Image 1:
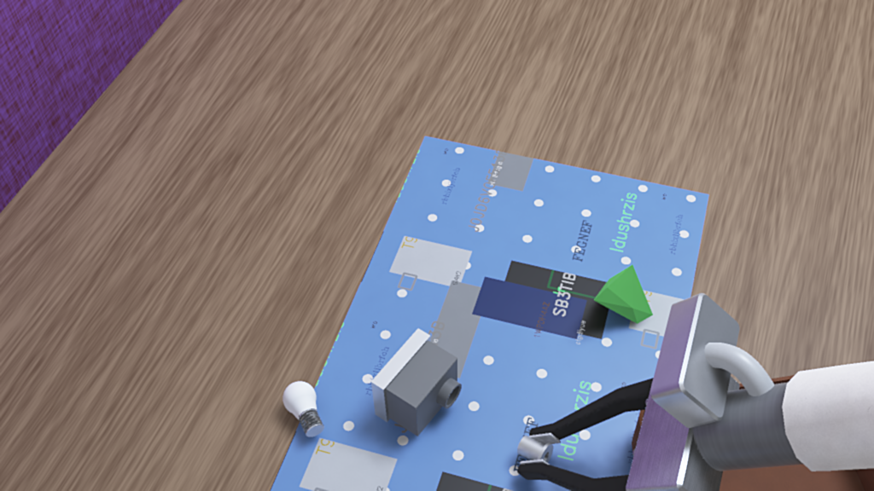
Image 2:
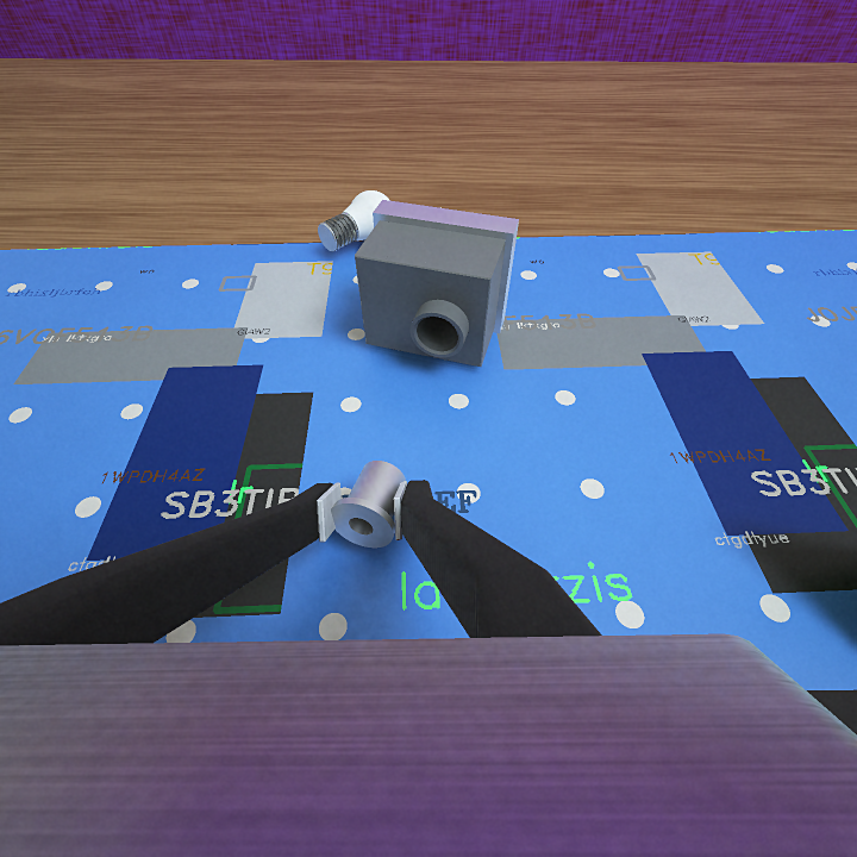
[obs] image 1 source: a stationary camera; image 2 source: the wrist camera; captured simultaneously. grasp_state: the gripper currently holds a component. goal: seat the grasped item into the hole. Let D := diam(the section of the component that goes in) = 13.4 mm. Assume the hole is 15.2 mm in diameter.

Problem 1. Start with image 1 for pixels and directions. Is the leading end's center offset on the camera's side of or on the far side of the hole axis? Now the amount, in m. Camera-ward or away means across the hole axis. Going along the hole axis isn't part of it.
Far side, 0.007 m
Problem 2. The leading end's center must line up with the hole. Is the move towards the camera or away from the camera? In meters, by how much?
Towards, 0.007 m
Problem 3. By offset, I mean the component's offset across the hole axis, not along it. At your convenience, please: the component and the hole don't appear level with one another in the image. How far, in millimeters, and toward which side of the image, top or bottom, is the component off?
Toward the bottom, 3 mm
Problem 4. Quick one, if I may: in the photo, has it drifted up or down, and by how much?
Down, 3 mm
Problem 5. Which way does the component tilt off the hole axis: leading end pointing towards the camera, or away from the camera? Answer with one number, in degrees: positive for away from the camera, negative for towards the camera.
8
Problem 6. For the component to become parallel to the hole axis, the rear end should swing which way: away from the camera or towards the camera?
Away
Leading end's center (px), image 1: (522, 444)
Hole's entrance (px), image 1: (453, 396)
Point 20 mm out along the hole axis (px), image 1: (477, 411)
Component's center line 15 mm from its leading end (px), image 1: (541, 454)
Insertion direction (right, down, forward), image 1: [-0.81, -0.45, 0.38]
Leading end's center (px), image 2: (384, 477)
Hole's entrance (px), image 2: (436, 336)
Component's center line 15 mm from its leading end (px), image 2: (365, 516)
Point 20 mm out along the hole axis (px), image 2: (419, 374)
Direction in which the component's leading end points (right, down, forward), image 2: [0.27, -0.64, 0.72]
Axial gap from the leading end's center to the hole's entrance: 0.056 m
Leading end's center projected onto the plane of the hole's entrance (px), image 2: (437, 353)
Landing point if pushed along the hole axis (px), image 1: (453, 401)
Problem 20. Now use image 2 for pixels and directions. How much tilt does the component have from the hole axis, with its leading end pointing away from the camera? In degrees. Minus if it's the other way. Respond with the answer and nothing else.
9
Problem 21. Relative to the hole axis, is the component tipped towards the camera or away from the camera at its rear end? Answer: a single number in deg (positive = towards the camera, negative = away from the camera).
9
